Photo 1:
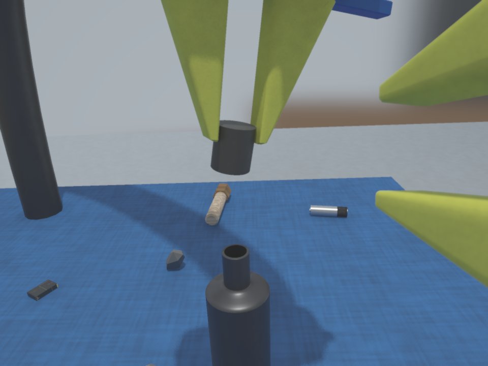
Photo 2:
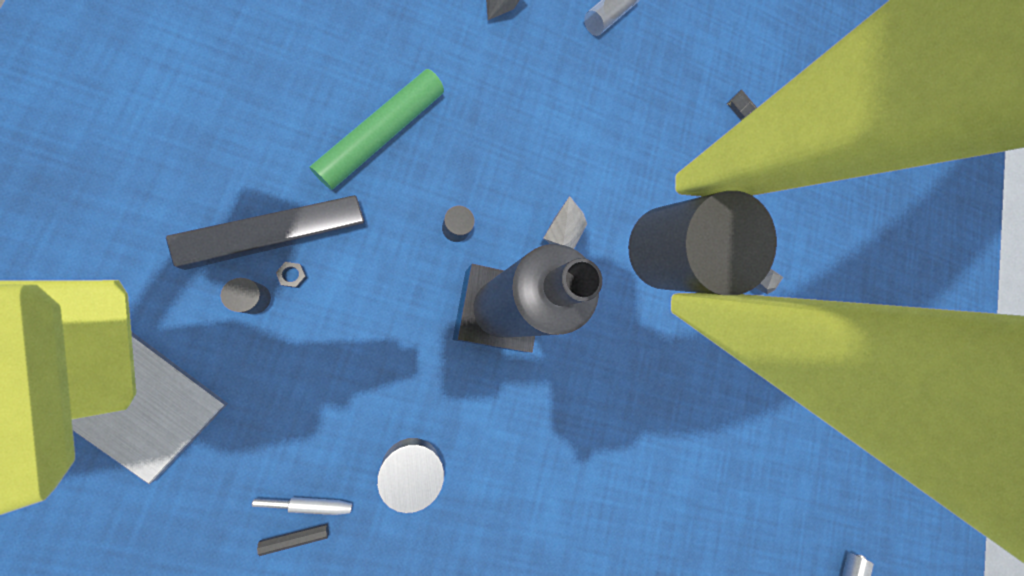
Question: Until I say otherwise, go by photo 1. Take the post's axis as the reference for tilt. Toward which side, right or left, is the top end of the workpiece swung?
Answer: right
